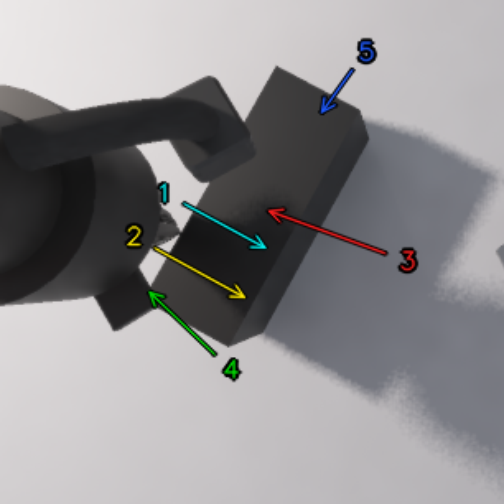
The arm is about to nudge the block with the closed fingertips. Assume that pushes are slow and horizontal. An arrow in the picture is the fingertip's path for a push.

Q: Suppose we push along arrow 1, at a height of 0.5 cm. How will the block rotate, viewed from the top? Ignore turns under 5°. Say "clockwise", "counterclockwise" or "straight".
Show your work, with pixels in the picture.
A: The push goes from [184, 203] to [264, 247].
In the picture, it goes mostly right.
The center of mass is at [268, 210]. Projected to the push's height, it's at [280, 215].
The push's line passes below the center of mass.
Pushing right, below the center of mass, turns it counterclockwise.
Answer: counterclockwise
